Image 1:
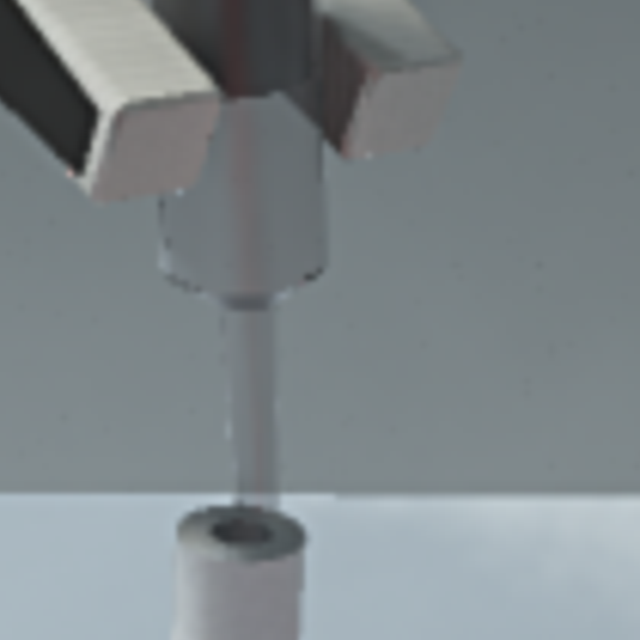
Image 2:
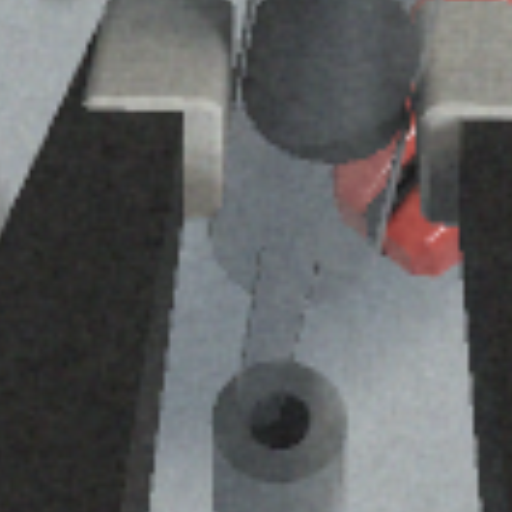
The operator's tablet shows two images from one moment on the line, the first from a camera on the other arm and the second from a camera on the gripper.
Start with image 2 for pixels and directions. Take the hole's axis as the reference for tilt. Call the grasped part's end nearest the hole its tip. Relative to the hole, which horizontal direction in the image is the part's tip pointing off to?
Left
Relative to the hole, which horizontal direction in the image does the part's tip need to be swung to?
Right
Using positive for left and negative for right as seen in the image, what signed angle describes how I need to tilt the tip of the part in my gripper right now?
-7.3°
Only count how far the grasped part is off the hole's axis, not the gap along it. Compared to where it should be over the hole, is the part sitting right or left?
left
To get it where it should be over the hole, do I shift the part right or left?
right
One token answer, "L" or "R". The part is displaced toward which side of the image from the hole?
L
